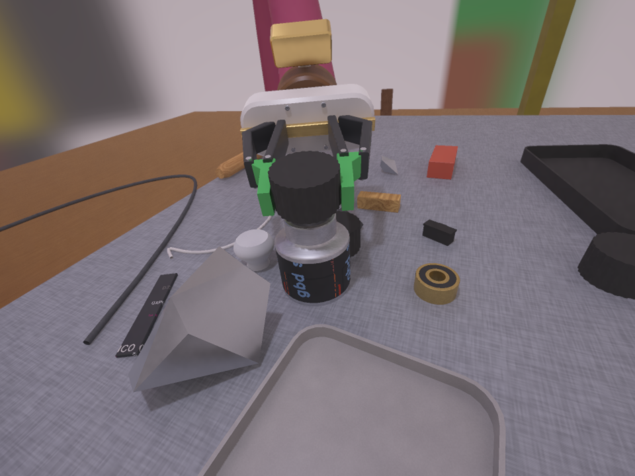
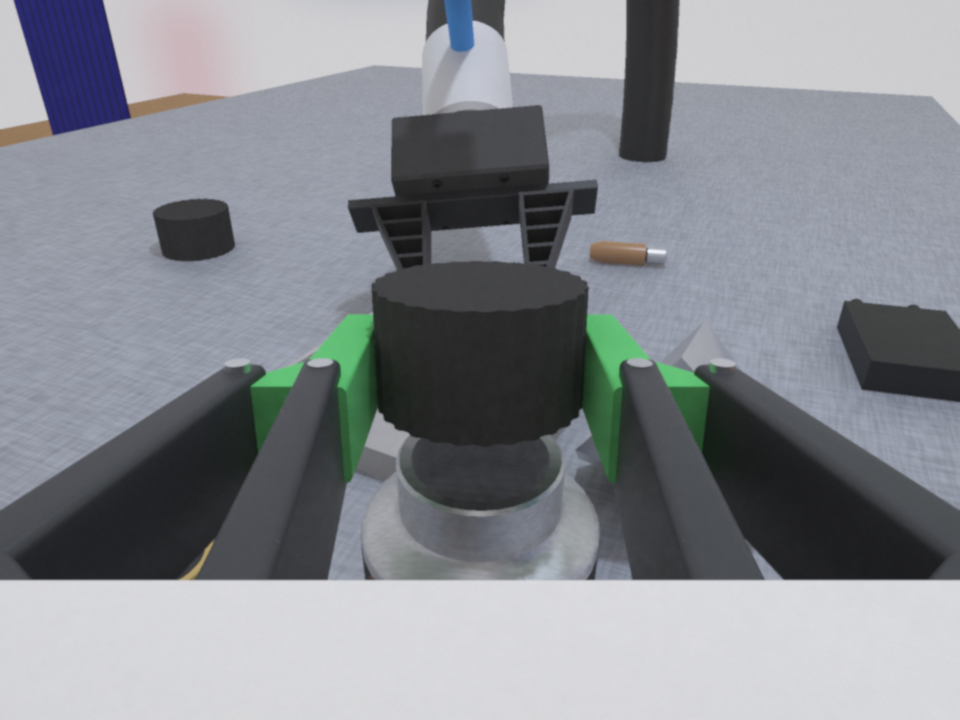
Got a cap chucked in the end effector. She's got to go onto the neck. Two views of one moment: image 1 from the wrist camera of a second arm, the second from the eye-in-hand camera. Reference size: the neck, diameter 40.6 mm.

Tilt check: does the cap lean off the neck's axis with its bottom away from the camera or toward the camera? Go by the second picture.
toward

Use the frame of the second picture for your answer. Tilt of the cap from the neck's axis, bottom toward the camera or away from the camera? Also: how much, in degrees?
toward, 10 degrees

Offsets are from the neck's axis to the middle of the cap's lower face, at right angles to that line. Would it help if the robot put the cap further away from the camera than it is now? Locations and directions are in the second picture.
No

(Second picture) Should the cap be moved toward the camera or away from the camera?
toward the camera
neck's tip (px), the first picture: (309, 215)
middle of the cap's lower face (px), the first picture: (307, 202)
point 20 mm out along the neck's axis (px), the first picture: (306, 191)
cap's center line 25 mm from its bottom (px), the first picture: (304, 172)
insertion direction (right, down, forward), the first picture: [0.08, 0.83, 0.55]
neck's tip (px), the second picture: (480, 455)
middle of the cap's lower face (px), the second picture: (479, 400)
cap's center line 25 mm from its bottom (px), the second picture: (479, 298)
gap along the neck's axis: 12.9 mm
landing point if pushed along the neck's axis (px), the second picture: (479, 444)
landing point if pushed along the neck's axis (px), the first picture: (309, 217)
